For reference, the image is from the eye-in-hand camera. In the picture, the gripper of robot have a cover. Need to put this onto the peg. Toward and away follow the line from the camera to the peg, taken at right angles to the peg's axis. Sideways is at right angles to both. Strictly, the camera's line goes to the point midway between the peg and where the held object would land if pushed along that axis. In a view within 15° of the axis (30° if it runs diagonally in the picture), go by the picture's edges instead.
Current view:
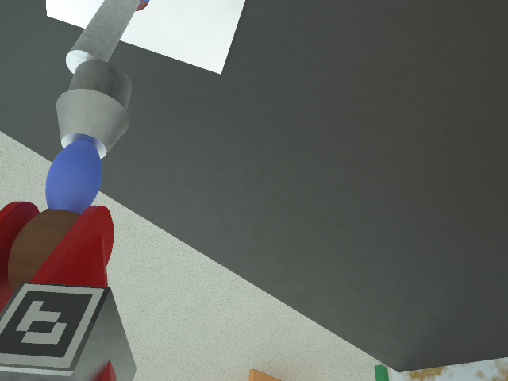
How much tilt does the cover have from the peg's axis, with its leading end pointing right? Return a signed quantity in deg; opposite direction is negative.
-7

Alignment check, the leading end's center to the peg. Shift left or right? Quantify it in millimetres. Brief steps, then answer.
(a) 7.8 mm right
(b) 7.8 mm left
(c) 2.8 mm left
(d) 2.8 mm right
Leading end at [103, 81], peg at [83, 65]
Gap along the axis ≈ 2.8 mm
Pushed straight on, it lands at [106, 76]
Its miss has a component of 25.2 px right
Scale that way ≈ 3.24 px/mm
Offset = 25.2 / 3.24 = 7.8 mm
Final answer: b

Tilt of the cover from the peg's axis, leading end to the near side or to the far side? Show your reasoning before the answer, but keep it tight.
Leading end at [103, 81]
50 mm back along its center line: [66, 207]
If it were straight, that would be at [45, 193]
The difference has a component of 6.1 px to the far side
At about 2.04 px/mm, that's 6.1 / 2.04 = 3.0 mm
Its rear end leans asin(3.0 / 50) = 3° that way, so its leading end points to the near side
Final answer: Near side
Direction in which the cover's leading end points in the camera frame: [0.00, -0.84, 0.54]
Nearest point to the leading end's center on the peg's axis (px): [80, 70]
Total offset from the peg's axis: 7.9 mm
